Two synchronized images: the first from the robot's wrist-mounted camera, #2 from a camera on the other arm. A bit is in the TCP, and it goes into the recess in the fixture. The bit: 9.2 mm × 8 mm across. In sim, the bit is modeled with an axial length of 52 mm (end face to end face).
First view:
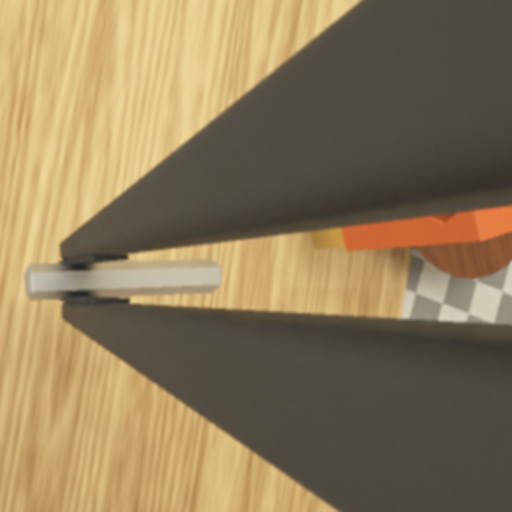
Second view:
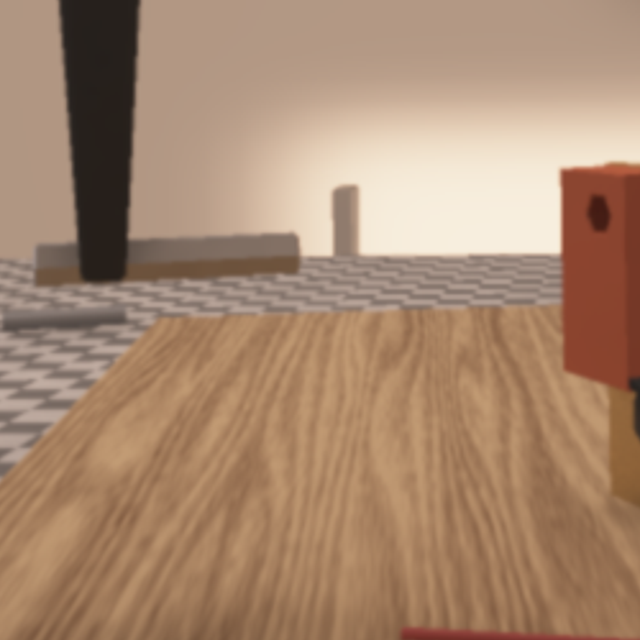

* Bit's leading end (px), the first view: (214, 275)
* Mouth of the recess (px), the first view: (439, 206)
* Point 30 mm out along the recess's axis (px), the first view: (355, 232)
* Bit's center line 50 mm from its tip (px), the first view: (34, 282)
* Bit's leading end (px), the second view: (298, 252)
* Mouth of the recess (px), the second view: (598, 214)
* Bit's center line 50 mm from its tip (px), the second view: (42, 265)
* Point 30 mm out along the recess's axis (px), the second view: (484, 223)
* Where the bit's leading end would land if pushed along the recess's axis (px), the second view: (598, 226)
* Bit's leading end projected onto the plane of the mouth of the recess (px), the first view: (431, 207)
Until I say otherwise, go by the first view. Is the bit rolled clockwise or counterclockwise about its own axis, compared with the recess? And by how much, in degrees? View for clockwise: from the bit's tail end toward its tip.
0.0°
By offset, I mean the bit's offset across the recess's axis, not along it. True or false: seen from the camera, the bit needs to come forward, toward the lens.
True
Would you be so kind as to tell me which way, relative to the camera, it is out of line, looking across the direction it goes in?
Away from the camera
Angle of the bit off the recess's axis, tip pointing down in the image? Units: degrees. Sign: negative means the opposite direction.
13.8
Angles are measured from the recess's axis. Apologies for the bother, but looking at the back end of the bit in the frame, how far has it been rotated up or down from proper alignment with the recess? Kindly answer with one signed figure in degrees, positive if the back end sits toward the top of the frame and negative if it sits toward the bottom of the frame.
+13.8°
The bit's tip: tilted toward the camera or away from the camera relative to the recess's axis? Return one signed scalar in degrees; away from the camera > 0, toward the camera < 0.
2.3
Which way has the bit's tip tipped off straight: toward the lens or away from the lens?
Away from the lens, by 2.3°.
